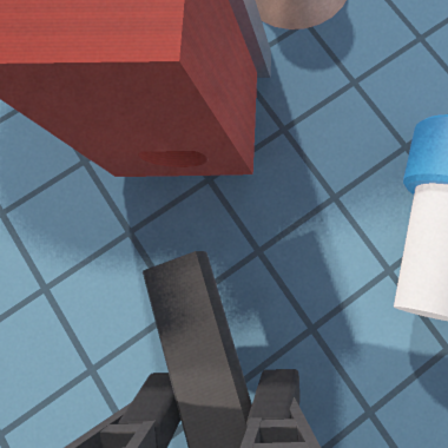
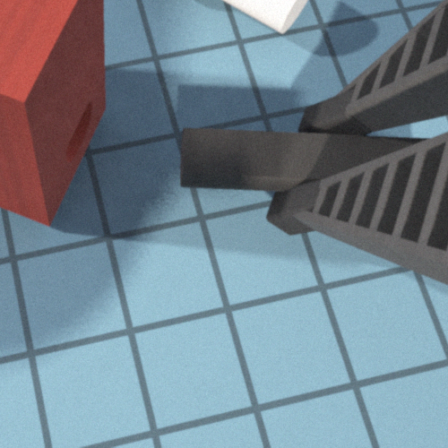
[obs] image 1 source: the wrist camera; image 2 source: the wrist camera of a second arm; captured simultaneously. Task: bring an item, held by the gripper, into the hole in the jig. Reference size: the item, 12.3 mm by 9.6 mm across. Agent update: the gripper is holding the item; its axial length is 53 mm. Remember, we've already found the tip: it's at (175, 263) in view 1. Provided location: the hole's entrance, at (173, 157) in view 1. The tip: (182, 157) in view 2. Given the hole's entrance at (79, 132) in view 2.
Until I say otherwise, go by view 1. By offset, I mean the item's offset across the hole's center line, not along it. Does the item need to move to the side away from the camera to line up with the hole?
Yes

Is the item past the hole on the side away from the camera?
No

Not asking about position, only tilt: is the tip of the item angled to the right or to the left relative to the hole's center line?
left

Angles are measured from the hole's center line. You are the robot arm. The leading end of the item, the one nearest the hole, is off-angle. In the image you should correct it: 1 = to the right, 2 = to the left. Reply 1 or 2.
1

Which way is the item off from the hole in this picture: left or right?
right

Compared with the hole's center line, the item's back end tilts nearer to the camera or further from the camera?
nearer

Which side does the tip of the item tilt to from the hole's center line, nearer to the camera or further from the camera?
further
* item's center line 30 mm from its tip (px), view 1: (219, 419)
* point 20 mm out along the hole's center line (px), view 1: (165, 254)
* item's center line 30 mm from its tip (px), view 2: (329, 163)
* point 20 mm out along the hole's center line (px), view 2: (169, 165)
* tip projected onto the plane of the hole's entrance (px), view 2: (83, 120)
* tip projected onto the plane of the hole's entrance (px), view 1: (183, 156)

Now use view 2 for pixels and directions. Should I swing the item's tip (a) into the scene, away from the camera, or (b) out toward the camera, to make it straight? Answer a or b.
a

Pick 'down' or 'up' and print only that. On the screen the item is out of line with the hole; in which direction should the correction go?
down
